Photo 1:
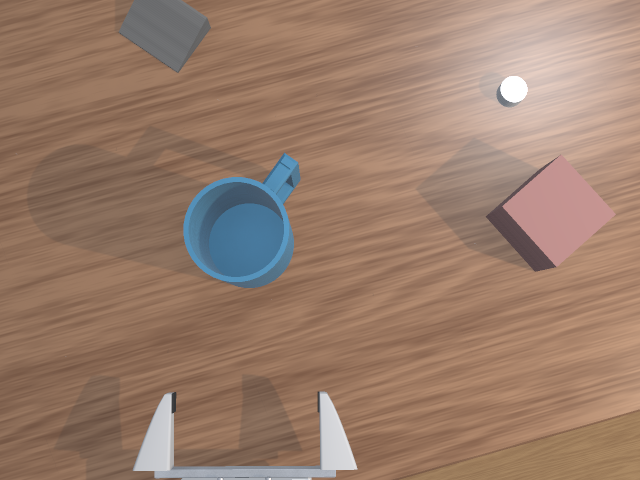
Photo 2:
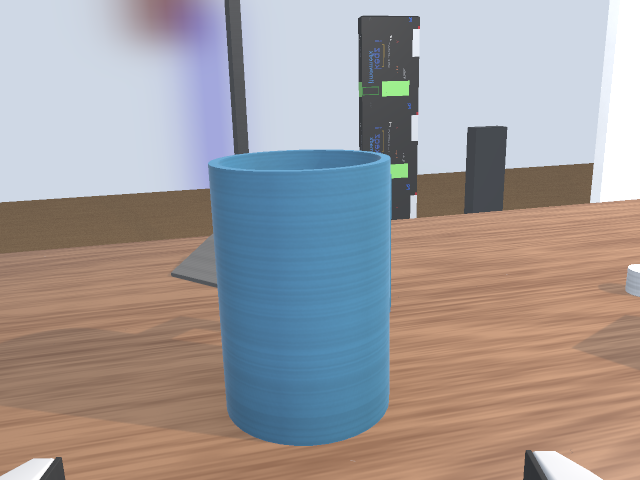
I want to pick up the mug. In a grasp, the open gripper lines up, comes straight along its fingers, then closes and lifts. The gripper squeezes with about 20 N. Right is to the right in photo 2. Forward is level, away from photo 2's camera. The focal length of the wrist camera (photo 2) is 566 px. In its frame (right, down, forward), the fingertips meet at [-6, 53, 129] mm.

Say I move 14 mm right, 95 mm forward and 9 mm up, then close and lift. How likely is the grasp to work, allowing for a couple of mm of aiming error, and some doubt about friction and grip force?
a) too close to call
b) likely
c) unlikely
c

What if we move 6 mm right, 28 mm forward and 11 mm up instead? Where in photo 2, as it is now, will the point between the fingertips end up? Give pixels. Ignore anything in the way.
[316, 369]

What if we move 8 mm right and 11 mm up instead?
[325, 430]

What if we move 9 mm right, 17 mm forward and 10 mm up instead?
[330, 397]

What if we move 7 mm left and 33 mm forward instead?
[273, 399]

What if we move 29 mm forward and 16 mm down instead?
[301, 456]
